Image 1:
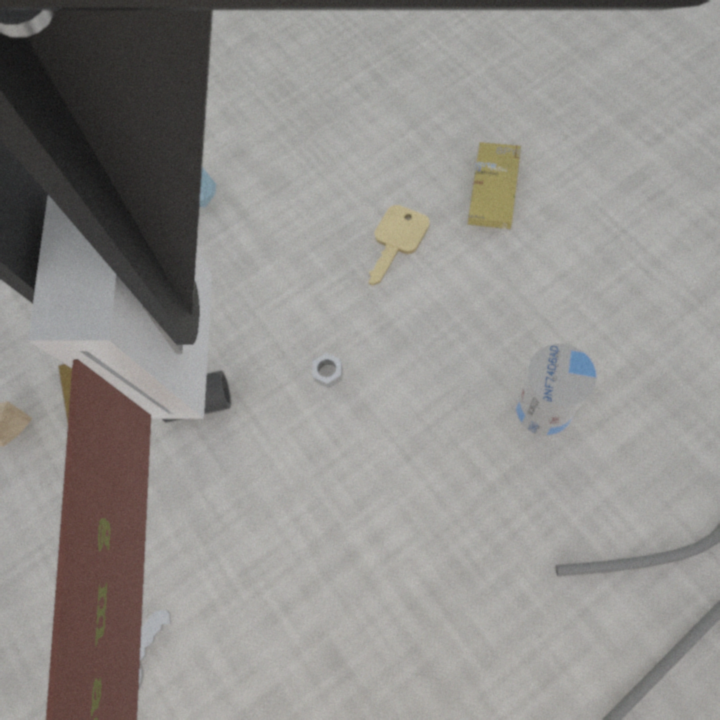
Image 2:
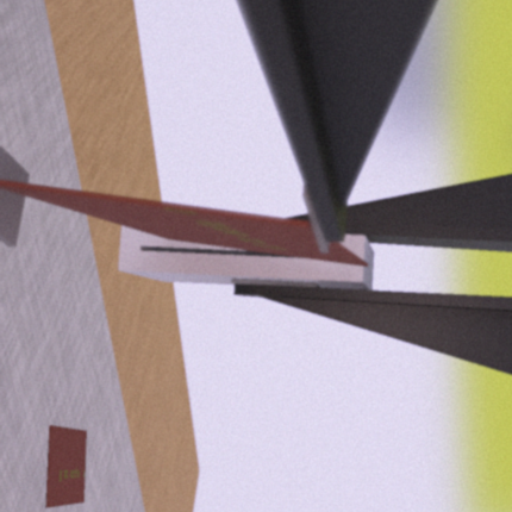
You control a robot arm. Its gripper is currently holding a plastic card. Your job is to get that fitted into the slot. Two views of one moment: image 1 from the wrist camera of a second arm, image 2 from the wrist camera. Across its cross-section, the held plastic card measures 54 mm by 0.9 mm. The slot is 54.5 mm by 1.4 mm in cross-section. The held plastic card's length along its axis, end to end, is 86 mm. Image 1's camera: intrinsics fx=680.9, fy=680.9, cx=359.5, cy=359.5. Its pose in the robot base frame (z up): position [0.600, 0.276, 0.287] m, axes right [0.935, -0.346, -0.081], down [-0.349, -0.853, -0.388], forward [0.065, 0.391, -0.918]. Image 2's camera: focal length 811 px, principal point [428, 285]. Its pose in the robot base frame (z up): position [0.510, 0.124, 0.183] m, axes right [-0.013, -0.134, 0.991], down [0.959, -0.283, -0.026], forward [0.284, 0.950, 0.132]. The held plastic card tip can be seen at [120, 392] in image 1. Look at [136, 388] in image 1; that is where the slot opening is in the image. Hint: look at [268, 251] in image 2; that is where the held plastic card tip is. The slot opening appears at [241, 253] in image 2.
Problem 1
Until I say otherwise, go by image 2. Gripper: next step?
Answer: Swing the plastic card's tail end 2° right, pivoting on its tip. Twist it 5° counterclockwise, as seen from its tail end. Shift the plastic card 8 mm left. Then push it straight in.

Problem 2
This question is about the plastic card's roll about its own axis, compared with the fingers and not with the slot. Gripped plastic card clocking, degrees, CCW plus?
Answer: -7°

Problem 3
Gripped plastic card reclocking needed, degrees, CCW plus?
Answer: +7°

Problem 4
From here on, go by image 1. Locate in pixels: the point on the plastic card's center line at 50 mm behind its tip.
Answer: [103, 677]

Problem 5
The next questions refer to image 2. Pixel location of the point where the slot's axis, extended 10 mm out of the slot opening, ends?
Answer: [232, 248]

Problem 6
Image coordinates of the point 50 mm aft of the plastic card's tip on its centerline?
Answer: [210, 228]

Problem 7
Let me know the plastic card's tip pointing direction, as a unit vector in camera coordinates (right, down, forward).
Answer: [0.04, 0.05, 1.00]

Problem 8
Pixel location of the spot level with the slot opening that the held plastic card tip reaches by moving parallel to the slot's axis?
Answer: [269, 252]

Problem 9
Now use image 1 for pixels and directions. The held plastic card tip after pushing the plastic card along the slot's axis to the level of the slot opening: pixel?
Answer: [121, 379]

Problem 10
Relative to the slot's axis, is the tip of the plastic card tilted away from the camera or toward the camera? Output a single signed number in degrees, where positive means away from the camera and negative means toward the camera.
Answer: -1
